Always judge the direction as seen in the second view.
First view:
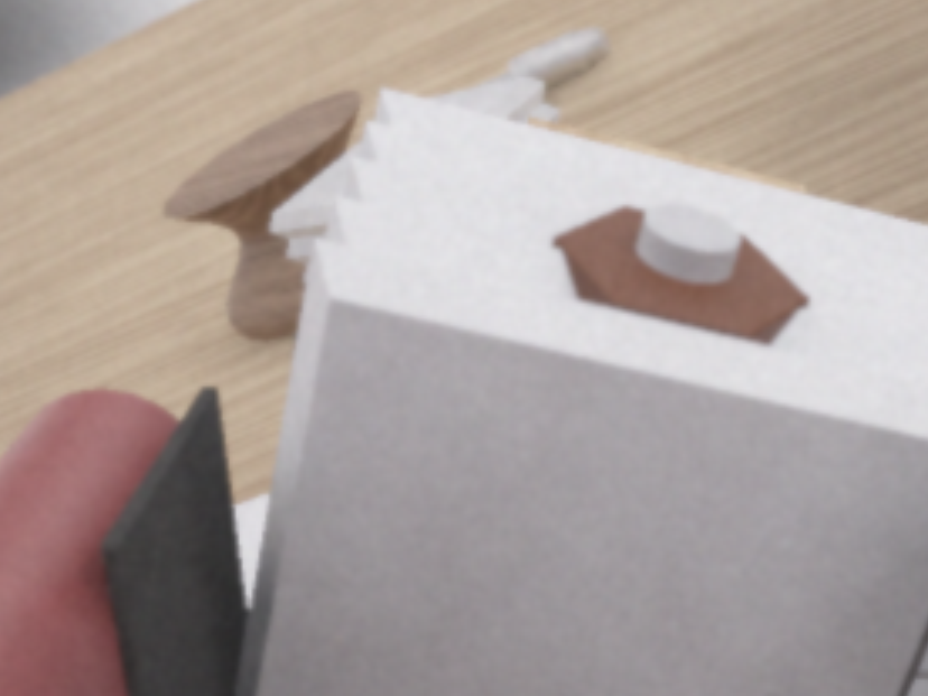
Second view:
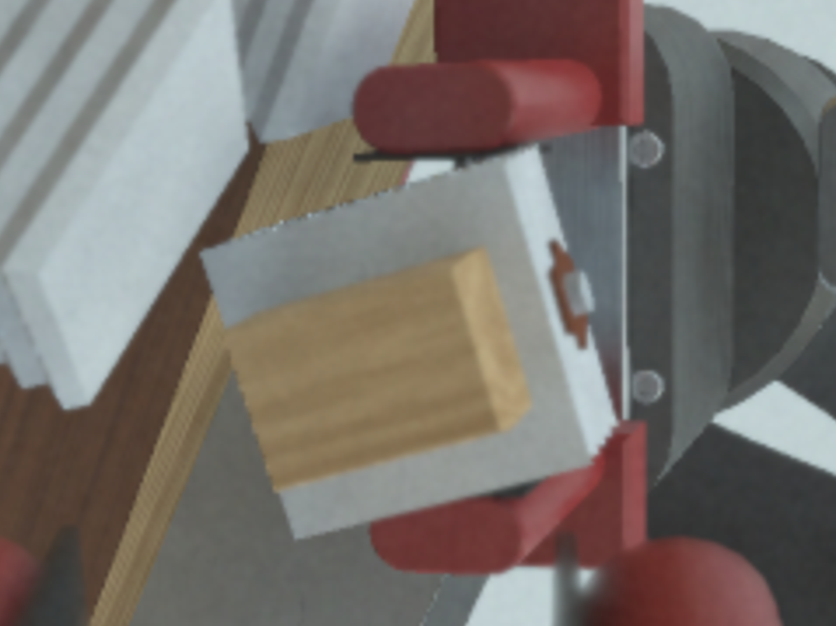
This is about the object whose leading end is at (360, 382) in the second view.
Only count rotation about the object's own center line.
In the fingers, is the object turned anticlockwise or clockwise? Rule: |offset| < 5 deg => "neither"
Anticlockwise
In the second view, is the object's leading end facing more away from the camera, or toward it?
Toward
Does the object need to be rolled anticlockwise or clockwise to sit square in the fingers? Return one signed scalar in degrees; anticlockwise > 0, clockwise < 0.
-15
